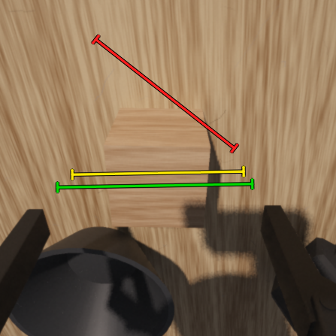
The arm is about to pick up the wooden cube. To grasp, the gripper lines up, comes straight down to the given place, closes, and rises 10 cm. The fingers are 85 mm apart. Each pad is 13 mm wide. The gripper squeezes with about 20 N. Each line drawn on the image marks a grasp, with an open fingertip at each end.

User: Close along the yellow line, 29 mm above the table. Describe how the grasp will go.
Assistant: It's held firmly, and lifts cleanly.
